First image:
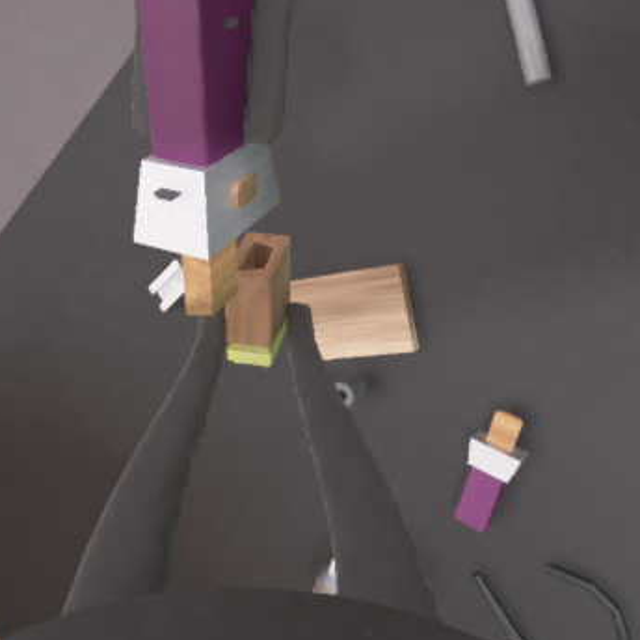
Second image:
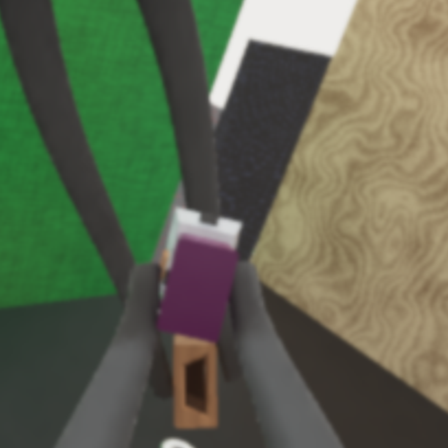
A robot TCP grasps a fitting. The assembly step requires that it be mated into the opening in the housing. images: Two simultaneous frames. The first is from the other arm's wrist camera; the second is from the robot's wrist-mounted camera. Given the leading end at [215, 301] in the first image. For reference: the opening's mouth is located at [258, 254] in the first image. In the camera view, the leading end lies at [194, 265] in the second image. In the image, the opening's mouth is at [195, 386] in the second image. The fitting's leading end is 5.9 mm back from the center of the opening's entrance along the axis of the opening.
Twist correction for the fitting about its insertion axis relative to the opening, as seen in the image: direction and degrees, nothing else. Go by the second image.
counterclockwise 15°
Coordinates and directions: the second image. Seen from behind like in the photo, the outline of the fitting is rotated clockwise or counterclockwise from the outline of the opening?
clockwise
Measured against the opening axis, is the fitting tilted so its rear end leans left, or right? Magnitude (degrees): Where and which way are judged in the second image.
0 degrees
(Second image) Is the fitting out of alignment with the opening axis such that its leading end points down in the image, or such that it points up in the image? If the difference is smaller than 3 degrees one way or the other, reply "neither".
neither
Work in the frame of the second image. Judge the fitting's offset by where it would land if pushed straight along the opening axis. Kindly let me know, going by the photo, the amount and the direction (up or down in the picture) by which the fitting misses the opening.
Up, 29.6 mm
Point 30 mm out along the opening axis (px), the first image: [255, 122]
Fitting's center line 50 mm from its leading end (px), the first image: [198, 16]
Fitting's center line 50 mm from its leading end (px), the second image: [196, 285]
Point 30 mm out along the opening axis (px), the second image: [196, 414]
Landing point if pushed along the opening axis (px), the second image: [194, 264]
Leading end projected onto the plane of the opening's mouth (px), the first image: [217, 328]
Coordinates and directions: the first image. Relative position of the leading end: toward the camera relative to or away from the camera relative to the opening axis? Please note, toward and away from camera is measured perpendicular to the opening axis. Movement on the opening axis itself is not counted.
Toward
